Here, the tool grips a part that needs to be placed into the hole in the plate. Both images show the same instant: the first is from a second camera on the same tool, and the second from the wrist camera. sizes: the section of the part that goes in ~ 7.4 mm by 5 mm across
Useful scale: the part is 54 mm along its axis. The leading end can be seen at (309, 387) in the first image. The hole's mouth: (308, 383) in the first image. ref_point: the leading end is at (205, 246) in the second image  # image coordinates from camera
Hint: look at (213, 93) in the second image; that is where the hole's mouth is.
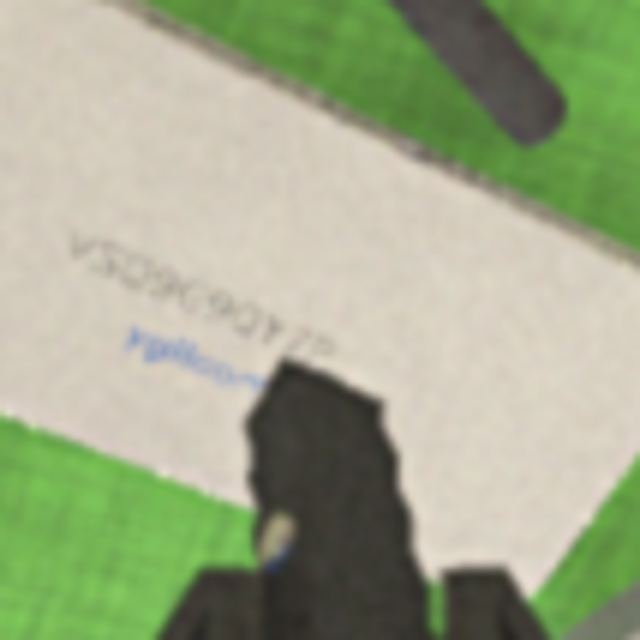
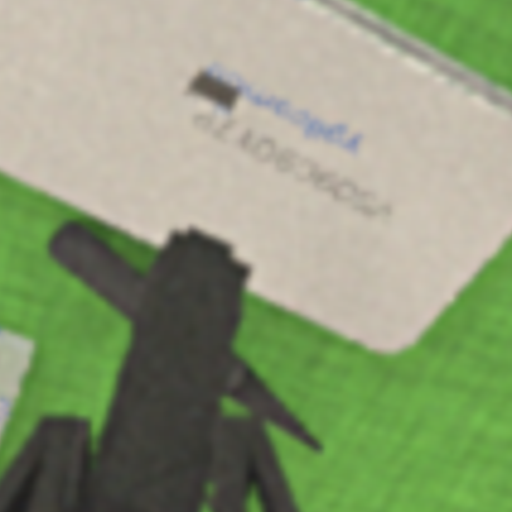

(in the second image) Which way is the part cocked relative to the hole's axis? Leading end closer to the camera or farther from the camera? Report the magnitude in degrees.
0°
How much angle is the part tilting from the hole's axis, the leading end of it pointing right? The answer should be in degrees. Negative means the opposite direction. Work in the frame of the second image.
0
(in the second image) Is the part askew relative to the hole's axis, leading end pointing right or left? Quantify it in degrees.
0°
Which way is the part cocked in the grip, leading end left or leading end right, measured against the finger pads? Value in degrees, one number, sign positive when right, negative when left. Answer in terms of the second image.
6
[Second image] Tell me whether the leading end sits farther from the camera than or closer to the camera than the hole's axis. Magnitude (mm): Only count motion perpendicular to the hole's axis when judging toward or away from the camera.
Farther, 11 mm
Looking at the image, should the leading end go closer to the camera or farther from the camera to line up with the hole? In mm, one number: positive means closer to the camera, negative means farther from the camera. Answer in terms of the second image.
11
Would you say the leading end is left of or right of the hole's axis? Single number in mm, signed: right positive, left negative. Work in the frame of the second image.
5
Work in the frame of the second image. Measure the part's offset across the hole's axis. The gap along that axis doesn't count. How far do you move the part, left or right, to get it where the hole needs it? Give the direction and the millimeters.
5 mm left
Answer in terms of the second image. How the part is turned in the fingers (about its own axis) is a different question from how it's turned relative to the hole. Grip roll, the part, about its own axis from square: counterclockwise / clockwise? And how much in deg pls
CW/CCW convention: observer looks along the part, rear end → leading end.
Clockwise, 29°
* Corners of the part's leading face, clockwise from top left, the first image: (290, 356), (350, 381), (328, 417), (269, 392)
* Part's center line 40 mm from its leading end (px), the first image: (347, 620)
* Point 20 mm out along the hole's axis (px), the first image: (322, 471)
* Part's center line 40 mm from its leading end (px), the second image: (155, 445)
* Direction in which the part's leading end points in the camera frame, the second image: [0.10, -0.71, 0.70]
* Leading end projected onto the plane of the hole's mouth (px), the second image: (226, 162)
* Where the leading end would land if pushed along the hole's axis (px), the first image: (294, 297)
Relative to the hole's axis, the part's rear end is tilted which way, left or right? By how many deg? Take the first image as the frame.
0°
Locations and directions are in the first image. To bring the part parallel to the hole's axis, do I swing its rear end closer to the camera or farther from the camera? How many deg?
0°
